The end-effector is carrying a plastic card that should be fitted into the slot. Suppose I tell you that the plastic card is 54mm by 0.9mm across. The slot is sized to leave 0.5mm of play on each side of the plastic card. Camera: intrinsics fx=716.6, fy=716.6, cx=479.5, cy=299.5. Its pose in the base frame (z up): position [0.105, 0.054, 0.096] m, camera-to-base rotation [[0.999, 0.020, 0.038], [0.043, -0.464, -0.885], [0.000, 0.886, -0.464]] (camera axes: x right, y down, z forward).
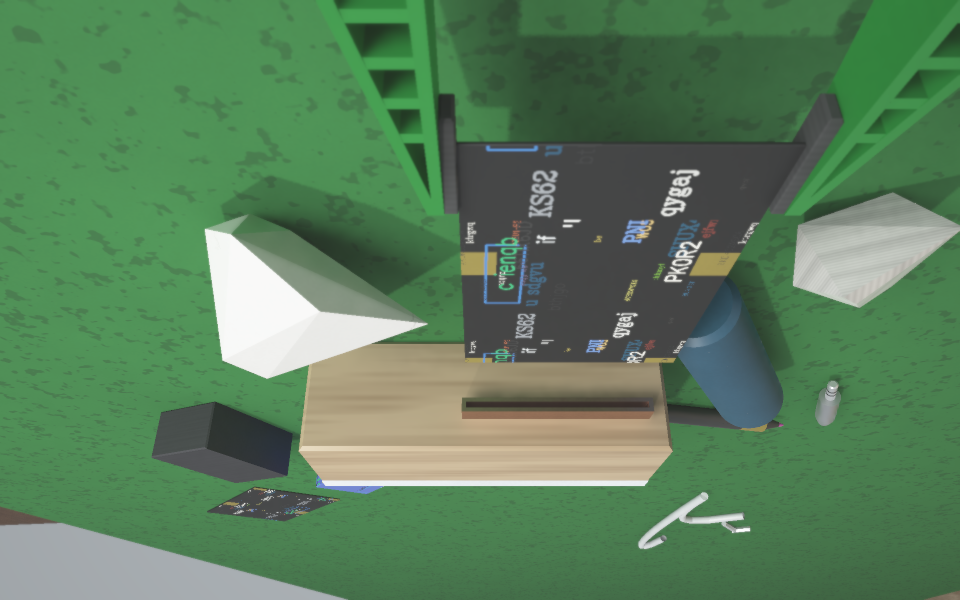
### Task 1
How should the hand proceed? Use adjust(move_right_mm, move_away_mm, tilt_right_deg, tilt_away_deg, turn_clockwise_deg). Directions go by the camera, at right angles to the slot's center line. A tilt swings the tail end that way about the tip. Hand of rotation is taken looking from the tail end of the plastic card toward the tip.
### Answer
adjust(0.3, -0.3, 0, 0, 0)
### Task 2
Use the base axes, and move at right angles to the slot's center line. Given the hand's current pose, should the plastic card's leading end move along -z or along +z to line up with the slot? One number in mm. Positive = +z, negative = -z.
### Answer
0.4
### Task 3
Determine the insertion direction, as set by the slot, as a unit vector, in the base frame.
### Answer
[0.04, -1.00, 0.00]
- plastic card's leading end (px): [568, 361]
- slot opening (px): [557, 404]
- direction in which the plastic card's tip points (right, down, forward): [0.00, 0.47, 0.88]
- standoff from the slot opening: 32.4 mm
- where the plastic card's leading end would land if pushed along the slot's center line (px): [557, 403]
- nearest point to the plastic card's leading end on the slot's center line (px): [569, 362]
